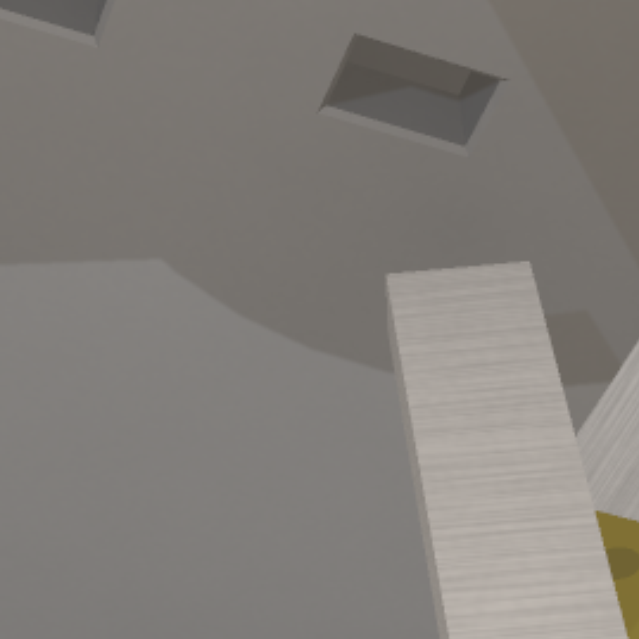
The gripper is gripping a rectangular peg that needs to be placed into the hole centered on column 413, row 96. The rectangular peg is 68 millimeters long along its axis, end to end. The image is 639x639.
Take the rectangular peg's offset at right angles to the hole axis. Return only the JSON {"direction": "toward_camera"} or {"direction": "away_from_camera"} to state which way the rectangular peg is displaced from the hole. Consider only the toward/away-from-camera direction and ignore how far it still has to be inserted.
{"direction": "away_from_camera"}

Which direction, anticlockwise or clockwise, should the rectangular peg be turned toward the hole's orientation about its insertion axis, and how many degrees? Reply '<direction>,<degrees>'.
clockwise,24

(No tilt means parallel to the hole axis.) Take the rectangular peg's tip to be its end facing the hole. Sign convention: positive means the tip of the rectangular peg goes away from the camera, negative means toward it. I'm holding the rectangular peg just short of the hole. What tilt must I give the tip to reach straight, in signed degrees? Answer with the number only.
2

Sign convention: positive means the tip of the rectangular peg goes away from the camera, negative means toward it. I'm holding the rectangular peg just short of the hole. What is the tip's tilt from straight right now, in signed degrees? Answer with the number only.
-2

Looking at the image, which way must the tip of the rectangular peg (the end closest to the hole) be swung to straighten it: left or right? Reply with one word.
right

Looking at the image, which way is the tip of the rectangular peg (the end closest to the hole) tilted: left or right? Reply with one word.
left

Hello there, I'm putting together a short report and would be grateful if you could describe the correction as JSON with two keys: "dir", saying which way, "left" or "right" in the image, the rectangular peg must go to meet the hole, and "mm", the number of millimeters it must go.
{"dir": "left", "mm": 1.8}

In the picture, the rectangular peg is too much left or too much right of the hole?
Too much right

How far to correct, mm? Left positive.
1.8 mm
